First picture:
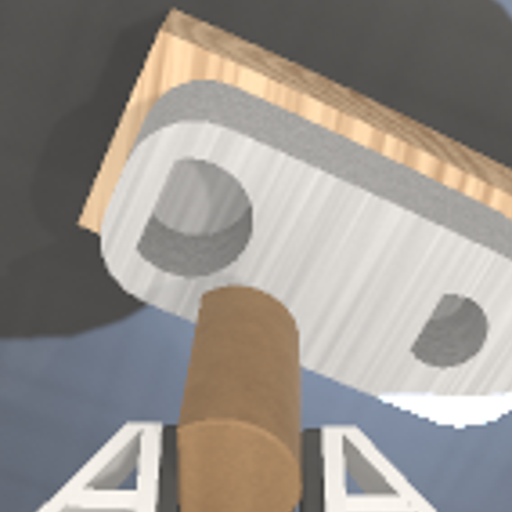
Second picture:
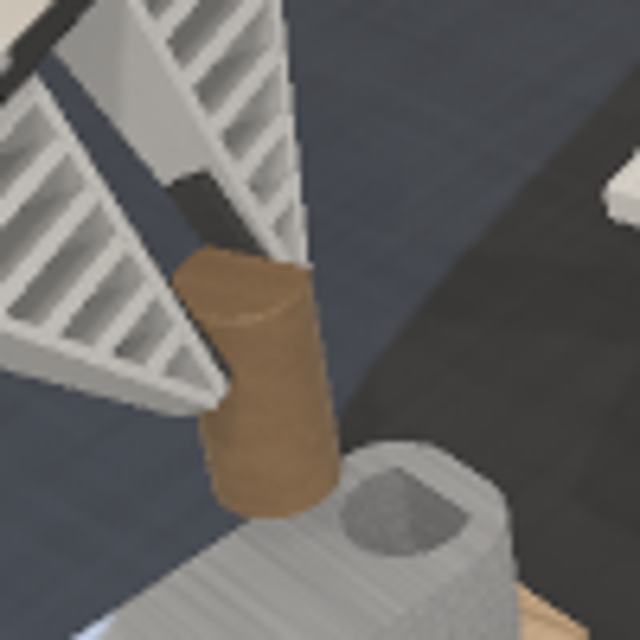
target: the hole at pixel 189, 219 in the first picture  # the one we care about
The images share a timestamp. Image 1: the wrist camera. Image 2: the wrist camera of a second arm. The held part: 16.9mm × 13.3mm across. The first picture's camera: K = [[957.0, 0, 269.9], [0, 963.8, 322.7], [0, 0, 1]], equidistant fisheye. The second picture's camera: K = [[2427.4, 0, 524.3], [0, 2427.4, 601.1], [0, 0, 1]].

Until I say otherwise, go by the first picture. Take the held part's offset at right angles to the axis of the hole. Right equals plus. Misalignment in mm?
8 mm
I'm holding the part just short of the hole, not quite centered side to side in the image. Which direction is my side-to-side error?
Rightward.
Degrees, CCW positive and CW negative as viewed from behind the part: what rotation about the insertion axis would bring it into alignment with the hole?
-24°
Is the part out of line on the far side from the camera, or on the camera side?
On the far side from the camera, 13 mm.
